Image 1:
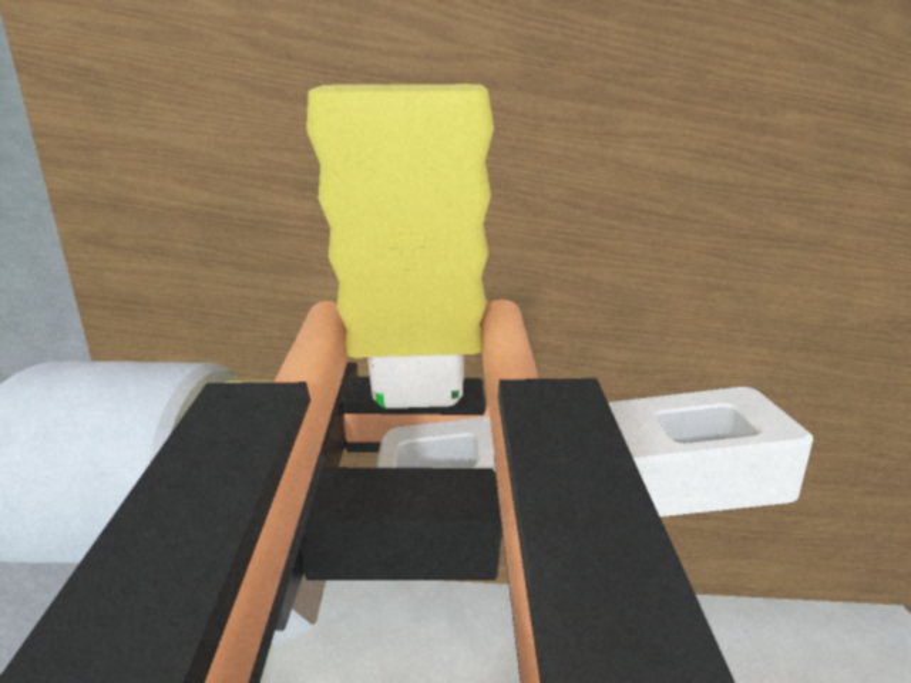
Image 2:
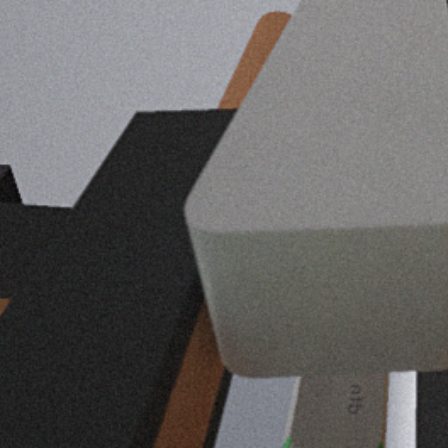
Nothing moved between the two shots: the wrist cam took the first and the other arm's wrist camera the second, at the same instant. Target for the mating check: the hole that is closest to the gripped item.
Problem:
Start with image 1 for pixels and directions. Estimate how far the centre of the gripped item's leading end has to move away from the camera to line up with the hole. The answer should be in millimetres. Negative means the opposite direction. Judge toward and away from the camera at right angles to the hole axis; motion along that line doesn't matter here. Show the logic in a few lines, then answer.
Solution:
Image 1: tip at (418, 391), hole at (436, 453)
Image 2: tip at (343, 375), hole at (347, 253)
Let g be the gap along the axis, d the offset away from image 1's camera, and s the offset to the right in image 1
s ≈ -2.3 mm
In image 1 it looks 22.2 mm out along the axis: 0.79 g + 0.62 d = 22.2
In image 2 it looks -3.1 mm across the axis (right is positive): 0.95 d + 0.32 s = -3.1
Solving: g = 30.1 mm, d = -2.5 mm
Answer: 2.5
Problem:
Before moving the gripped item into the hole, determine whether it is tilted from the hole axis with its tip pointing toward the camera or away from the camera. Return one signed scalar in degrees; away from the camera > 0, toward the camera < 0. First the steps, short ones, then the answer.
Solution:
If it were straight, the gripped item would be seen about 60° from end-on
It's seen about 50° from end-on
Its back end leans 60 - 50 = 10° toward the camera, so its tip points away from the camera
Answer: 10
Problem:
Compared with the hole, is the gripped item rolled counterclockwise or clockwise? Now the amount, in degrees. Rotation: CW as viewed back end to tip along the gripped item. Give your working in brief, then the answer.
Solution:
Across its tip, its midline runs from (381, 392) to (456, 389)
Matched to the hole, that would run from (381, 391) to (456, 390)
So it's rolled about 1° counterclockwise
Answer: Counterclockwise, 1°
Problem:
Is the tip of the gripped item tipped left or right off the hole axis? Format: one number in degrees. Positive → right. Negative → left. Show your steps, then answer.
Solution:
Tip at (418, 391)
50 mm back along its center line: (410, 259)
If it were straight, that would be at (392, 252)
The difference has a component of 16.4 px right
At about 3.35 px/mm, that's 16.4 / 3.35 = 4.9 mm
Its back end leans asin(4.9 / 50) = 6° that way, so its tip points left
Answer: -6
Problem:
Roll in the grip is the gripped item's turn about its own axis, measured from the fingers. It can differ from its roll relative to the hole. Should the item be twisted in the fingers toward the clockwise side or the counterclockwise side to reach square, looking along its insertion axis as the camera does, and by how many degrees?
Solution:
the clockwise side, 2 degrees
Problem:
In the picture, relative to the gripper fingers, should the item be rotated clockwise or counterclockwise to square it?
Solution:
It should be rotated clockwise.
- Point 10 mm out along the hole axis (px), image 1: (432, 432)
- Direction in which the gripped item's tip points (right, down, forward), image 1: [0.00, 0.83, 0.56]
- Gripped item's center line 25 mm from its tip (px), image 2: (336, 435)
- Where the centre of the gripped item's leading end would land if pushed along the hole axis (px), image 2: (330, 261)
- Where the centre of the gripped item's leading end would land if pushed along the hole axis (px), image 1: (431, 458)
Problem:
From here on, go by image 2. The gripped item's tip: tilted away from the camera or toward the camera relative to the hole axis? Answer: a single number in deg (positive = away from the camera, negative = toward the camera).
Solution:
-9
